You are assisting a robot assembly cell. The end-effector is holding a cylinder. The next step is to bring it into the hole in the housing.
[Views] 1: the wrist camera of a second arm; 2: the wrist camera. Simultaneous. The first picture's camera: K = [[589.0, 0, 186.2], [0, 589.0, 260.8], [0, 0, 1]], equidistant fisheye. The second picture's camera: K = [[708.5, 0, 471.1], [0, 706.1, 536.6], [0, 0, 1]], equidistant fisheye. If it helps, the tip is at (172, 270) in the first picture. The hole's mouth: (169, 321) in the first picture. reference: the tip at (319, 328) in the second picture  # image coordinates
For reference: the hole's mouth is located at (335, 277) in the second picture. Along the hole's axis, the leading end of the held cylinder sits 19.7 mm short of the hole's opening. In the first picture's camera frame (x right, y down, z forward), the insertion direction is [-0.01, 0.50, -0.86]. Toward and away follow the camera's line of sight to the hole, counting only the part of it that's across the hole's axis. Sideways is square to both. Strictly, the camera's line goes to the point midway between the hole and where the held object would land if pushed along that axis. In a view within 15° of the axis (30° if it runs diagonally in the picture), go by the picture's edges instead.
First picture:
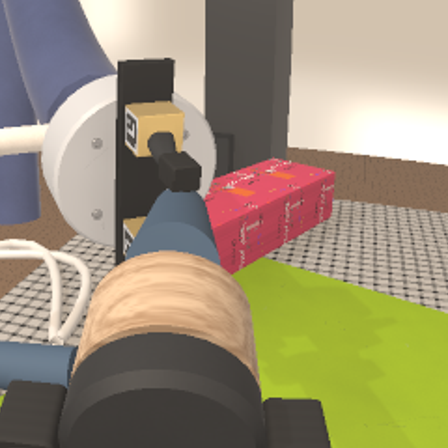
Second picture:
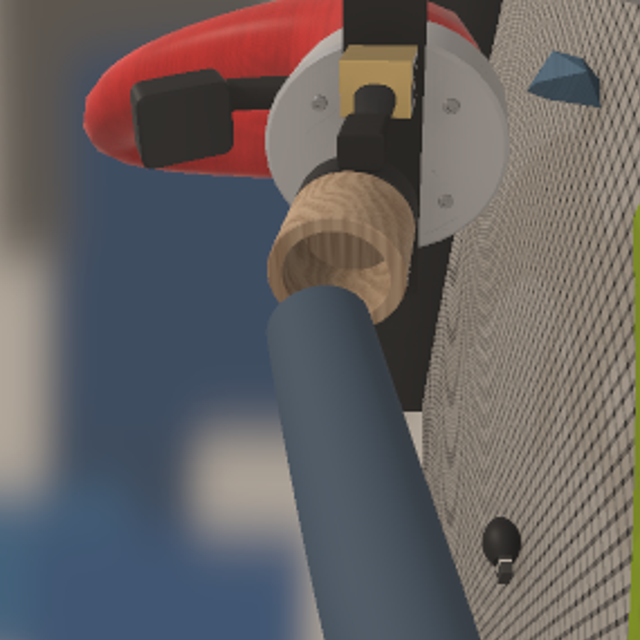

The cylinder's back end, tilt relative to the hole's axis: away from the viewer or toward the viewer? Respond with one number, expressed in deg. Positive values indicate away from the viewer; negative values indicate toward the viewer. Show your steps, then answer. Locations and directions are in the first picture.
Tip at (172, 270)
50 mm back along its center line: (177, 235)
If it were straight, that would be at (178, 185)
The difference has a component of 46.2 px away from the viewer
At about 2.91 px/mm, that's 46.2 / 2.91 = 15.9 mm
Its back end leans asin(15.9 / 50) = 19° that way, so its tip points toward the viewer
Answer: 19

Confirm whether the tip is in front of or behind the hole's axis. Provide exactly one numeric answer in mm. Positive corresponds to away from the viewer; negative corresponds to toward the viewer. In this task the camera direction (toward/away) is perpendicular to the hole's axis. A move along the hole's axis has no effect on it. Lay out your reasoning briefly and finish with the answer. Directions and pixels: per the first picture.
The first picture: tip at (172, 270), hole at (169, 321)
The second picture: tip at (319, 328), hole at (335, 277)
Let g be the gap along the axis, d the offset away from the first picture's camera, and s the offset to the right in the first picture
s ≈ -0.2 mm
In the first picture it looks 11.9 mm out along the axis: 0.59 g - 0.81 d = 11.9
In the second picture it looks -0.4 mm across the axis (right is positive): 0.96 d + 0.29 s = -0.4
Solving: g = 19.7 mm, d = -0.4 mm
Answer: -0.4
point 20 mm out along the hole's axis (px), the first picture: (173, 270)
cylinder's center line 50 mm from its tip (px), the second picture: (366, 512)
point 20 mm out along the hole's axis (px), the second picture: (320, 330)
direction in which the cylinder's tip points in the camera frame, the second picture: [-0.29, -0.80, 0.52]
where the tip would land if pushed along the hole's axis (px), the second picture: (334, 277)
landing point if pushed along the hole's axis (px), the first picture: (168, 320)
